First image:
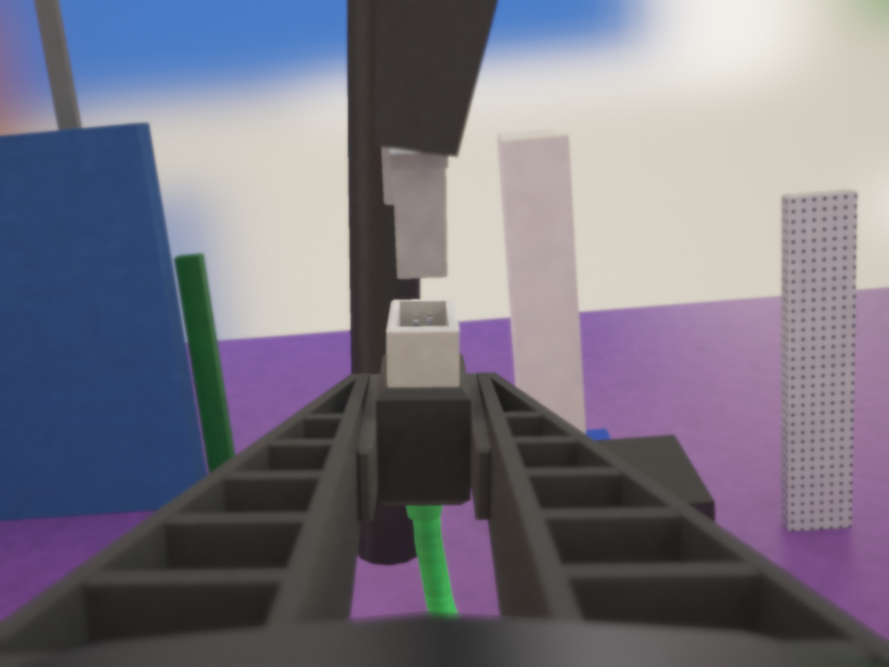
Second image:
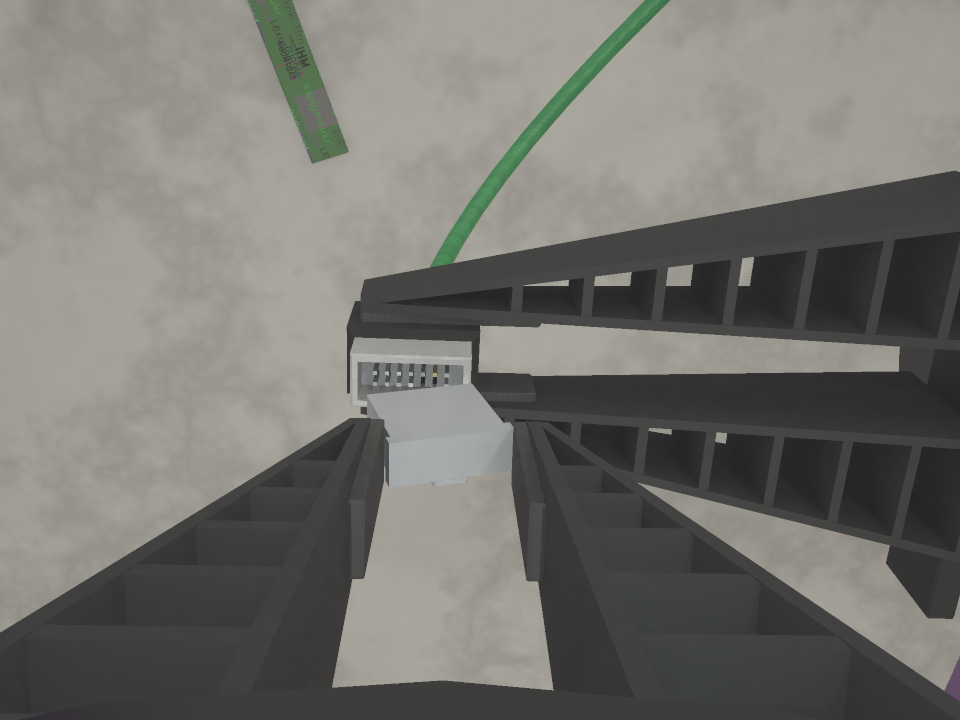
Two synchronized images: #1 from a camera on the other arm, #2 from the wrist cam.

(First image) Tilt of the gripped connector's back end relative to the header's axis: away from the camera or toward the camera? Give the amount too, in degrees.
18° toward
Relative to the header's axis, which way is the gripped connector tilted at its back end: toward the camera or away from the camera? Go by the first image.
toward
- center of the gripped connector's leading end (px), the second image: (419, 406)
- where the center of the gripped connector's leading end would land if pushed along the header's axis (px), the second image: (421, 384)
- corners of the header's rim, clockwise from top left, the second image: (357, 361), (463, 365), (462, 404), (357, 400)
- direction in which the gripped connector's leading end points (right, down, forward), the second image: [-0.33, -0.37, 0.87]
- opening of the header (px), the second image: (410, 383)
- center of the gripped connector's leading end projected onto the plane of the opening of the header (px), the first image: (421, 315)
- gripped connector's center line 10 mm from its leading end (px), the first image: (419, 182)
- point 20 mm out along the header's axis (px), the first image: (421, 170)
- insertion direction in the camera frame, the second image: [-0.02, -0.37, 0.93]
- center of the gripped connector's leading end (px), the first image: (421, 250)
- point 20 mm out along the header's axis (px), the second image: (403, 435)
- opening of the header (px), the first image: (422, 313)
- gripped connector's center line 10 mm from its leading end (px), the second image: (437, 434)
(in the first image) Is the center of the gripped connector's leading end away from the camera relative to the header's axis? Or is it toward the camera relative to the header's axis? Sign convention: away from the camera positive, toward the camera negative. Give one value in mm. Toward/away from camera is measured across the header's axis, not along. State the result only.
-1.9
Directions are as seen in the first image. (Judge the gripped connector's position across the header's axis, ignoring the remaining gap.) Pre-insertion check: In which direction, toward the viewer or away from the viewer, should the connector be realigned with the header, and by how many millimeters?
Away from the viewer, 1.9 mm
